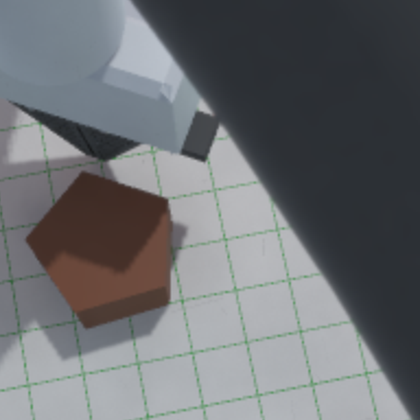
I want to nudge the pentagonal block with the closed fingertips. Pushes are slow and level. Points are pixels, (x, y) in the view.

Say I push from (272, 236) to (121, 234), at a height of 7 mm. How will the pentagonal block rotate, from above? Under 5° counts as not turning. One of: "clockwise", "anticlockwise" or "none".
anticlockwise
